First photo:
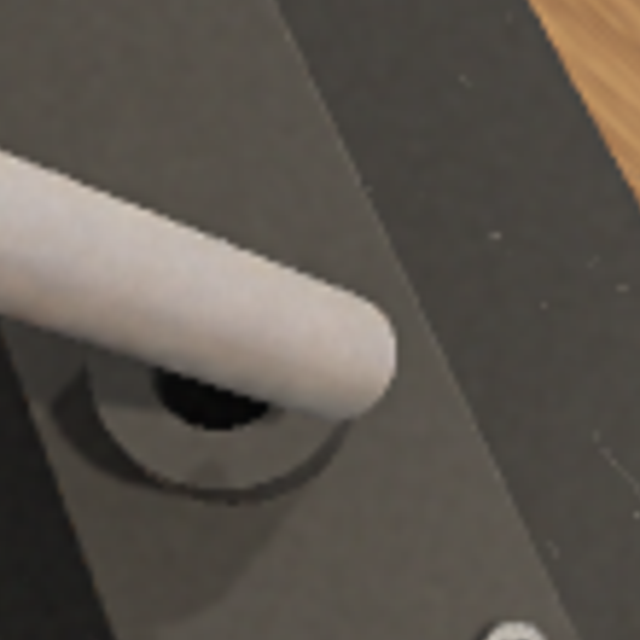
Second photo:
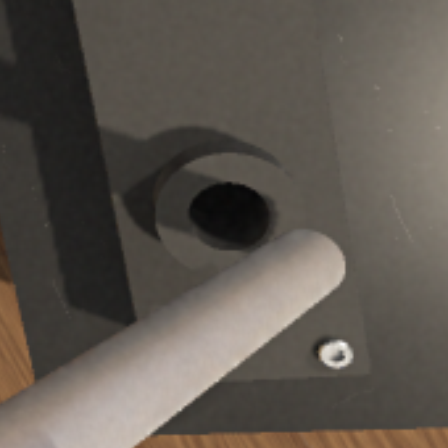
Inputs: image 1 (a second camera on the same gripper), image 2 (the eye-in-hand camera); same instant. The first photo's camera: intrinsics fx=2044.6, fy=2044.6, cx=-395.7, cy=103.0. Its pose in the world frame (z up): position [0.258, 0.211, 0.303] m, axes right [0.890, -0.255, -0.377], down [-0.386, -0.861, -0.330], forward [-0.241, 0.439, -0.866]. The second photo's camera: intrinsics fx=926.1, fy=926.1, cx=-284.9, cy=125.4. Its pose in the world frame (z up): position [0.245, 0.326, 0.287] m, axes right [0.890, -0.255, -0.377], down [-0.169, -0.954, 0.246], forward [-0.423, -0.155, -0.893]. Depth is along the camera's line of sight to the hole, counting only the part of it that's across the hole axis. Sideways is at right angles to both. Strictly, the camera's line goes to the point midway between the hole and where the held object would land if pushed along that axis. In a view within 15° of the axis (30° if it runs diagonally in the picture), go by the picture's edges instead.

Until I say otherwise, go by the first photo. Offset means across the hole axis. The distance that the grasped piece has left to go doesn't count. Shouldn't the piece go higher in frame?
Yes

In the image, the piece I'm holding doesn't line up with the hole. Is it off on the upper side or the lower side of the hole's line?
lower

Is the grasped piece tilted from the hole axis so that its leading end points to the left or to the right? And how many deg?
Right, 26 deg

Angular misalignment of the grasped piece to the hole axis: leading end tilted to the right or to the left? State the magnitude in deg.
Right, 26 deg
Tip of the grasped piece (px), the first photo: [335, 357]
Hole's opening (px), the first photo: [217, 361]
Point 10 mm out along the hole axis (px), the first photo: [204, 336]
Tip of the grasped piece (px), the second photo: [306, 262]
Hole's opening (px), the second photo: [228, 216]
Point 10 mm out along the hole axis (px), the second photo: [235, 236]
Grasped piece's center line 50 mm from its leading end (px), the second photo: [180, 348]
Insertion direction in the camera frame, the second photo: [0.38, -0.25, 0.89]
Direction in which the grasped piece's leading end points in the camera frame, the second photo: [0.75, -0.14, 0.65]
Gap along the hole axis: 10 mm
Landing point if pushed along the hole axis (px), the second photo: [295, 240]
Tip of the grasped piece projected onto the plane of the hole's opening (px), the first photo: [342, 381]

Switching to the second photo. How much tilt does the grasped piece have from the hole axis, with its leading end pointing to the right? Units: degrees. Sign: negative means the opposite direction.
22
